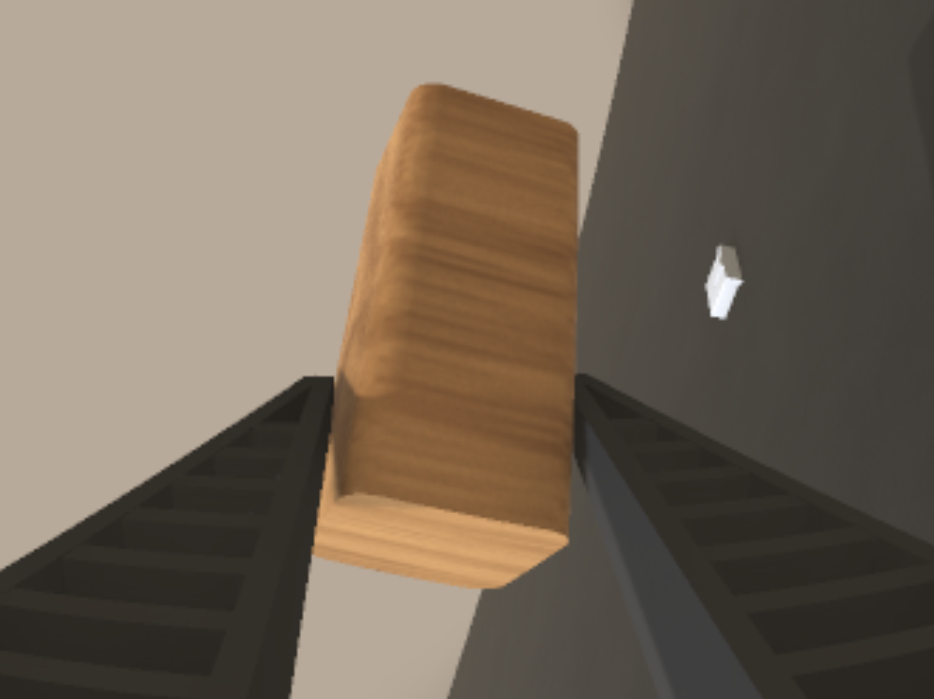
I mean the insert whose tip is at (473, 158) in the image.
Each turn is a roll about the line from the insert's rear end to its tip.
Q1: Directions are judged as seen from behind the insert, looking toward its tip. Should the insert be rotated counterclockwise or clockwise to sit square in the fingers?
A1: Counterclockwise
